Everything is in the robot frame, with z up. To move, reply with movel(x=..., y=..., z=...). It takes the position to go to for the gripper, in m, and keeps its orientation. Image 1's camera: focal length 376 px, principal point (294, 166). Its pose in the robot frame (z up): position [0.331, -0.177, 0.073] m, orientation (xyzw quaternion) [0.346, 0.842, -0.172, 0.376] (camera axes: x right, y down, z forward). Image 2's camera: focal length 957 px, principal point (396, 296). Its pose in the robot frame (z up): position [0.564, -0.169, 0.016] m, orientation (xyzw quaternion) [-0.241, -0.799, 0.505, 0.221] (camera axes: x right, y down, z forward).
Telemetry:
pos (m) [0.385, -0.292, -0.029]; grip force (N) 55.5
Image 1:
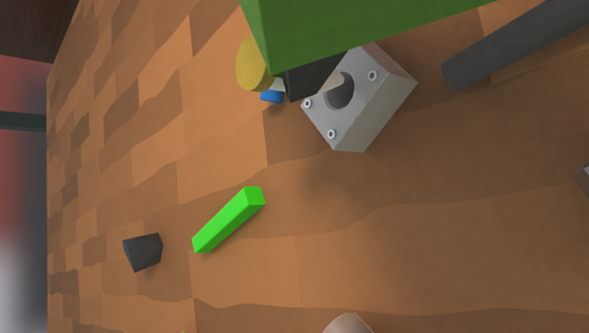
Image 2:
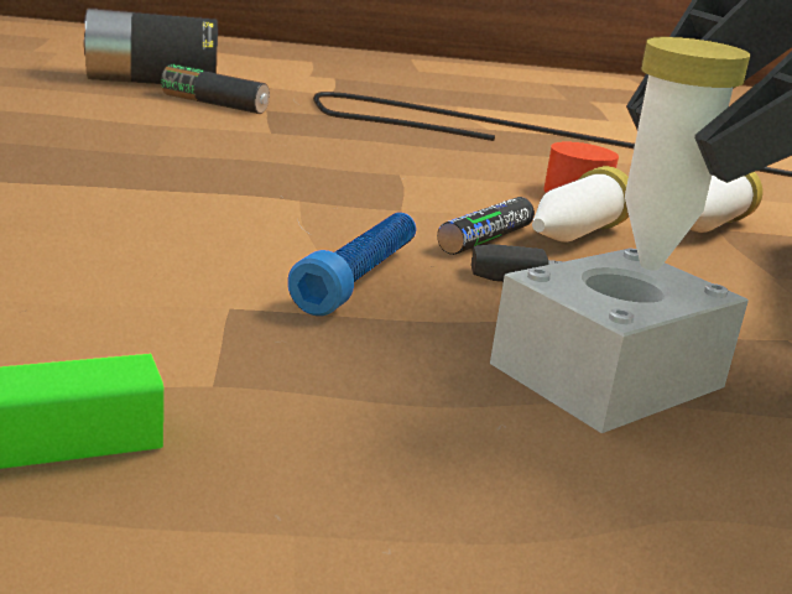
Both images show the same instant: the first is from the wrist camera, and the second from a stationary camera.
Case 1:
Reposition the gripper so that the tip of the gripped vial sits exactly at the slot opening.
movel(x=0.391, y=-0.293, z=-0.033)

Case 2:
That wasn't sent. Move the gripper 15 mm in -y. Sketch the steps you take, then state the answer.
Now at [0.385, -0.292, -0.029]
Move by [0.000, -0.015, 0.000]
x: 0.385 + 0.000 = 0.385
y: -0.292 - 0.015 = -0.307
z: -0.029 + 0.000 = -0.029
=> movel(x=0.385, y=-0.307, z=-0.029)
